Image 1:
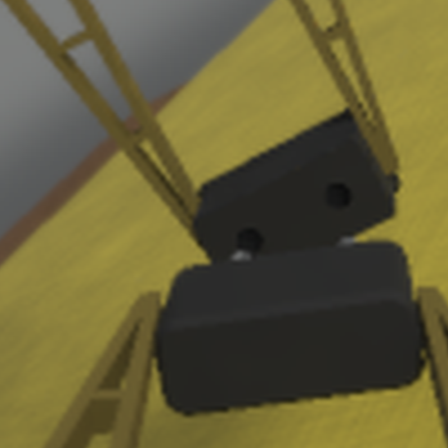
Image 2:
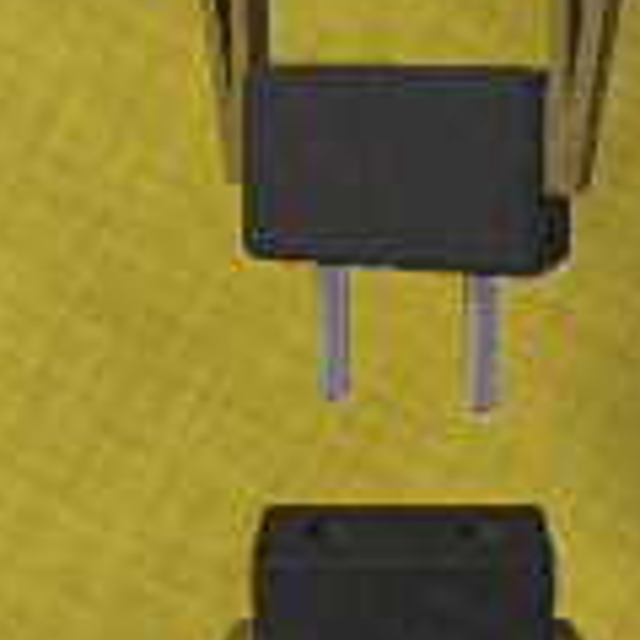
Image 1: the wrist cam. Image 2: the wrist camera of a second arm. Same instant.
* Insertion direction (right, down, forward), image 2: [0.00, 0.97, 0.23]
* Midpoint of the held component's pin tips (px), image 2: (403, 401)
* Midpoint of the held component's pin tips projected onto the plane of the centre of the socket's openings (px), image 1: (298, 228)
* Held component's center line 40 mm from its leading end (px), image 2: (405, 68)
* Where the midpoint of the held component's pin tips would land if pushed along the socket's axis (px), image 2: (403, 523)
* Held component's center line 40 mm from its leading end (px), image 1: (288, 355)
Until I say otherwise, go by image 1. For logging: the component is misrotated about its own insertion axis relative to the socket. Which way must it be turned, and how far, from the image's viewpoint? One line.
counterclockwise 20 degrees
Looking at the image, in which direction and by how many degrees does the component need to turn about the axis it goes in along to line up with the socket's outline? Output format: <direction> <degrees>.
counterclockwise 20
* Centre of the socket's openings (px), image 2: (403, 530)
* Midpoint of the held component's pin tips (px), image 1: (295, 255)
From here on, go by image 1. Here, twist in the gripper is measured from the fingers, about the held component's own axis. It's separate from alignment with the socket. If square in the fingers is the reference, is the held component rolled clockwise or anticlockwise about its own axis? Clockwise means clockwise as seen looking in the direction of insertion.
Anticlockwise
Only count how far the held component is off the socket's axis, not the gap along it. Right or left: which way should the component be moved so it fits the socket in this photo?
left
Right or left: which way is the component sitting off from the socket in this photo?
right
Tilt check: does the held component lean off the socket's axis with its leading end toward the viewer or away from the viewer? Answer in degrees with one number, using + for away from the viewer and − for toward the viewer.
-2
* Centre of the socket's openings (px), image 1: (293, 218)
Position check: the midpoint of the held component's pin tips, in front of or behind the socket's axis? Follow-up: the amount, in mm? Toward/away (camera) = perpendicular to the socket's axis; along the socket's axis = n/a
Behind, 2 mm
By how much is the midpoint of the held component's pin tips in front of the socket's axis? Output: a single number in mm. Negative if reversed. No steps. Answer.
-2
